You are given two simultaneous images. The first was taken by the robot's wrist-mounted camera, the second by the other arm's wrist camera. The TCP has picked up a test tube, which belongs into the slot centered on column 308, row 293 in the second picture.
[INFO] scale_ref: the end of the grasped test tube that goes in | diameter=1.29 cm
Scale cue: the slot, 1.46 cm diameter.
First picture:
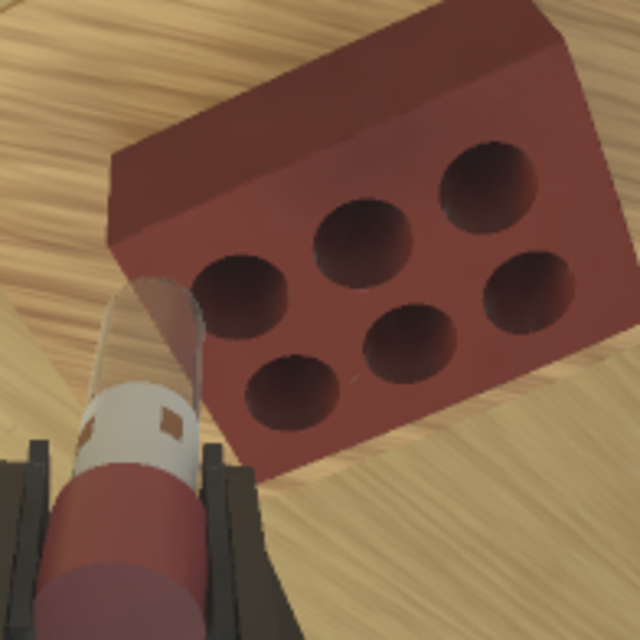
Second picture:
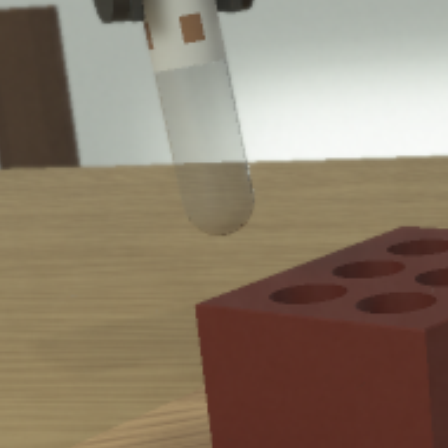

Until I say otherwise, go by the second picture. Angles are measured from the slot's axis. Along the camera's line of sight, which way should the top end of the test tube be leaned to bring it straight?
Toward the camera

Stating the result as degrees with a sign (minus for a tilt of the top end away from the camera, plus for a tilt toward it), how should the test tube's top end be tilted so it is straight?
+3.5°

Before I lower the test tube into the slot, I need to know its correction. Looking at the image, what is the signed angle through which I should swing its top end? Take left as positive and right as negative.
-5.3°
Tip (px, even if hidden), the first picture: (155, 303)
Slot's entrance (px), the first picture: (239, 298)
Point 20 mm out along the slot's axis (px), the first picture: (249, 382)
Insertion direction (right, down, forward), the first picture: [0.01, -0.50, 0.87]
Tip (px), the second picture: (225, 234)
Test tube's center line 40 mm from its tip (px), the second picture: (178, 8)
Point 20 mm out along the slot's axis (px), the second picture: (298, 185)
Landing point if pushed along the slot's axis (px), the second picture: (232, 298)
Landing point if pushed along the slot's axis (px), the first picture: (154, 256)
